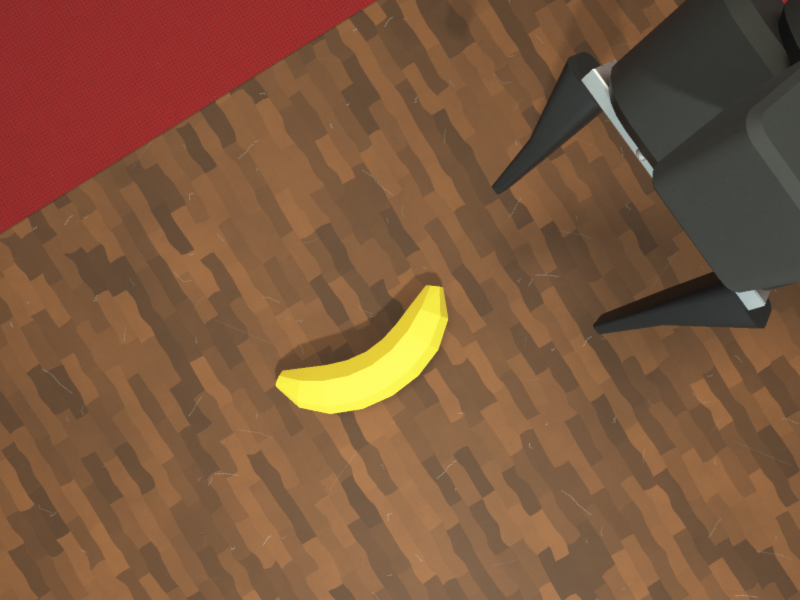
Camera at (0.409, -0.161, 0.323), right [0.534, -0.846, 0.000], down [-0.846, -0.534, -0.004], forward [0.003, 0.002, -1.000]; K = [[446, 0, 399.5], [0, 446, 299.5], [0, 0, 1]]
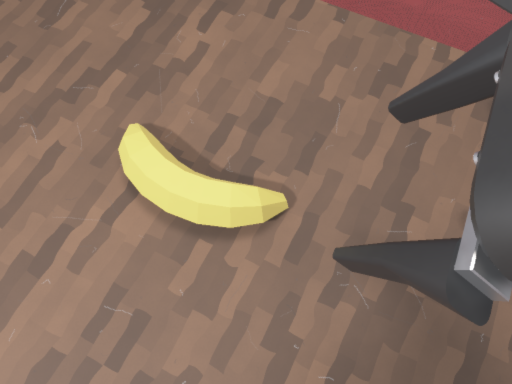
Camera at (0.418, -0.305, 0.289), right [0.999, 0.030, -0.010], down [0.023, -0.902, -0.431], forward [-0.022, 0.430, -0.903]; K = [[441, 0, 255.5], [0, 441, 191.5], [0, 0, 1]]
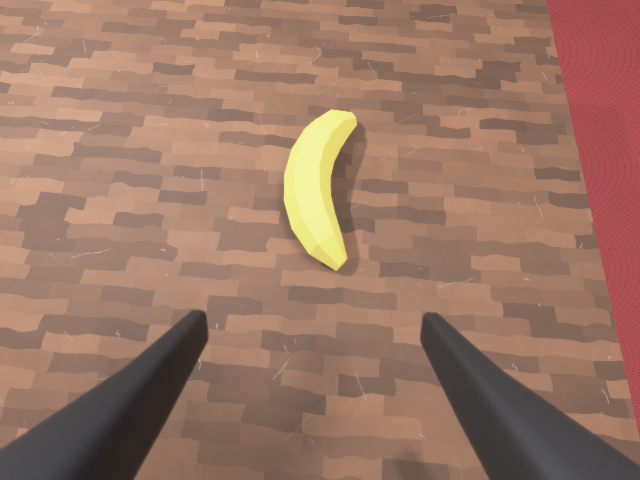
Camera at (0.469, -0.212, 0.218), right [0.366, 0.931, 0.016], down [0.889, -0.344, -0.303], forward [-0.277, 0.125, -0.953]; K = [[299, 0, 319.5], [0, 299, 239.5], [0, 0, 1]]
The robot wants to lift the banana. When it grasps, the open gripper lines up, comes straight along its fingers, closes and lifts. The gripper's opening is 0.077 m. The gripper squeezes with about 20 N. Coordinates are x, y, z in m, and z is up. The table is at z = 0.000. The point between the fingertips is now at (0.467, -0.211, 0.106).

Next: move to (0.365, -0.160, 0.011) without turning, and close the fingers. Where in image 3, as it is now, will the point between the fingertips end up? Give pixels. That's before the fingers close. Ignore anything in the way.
(328, 178)

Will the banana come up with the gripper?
Yes

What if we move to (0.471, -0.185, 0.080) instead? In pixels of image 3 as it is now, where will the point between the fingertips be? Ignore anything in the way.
(371, 316)

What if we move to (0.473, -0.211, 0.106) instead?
(321, 342)

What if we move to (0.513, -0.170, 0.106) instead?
(478, 413)

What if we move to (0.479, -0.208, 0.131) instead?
(342, 364)
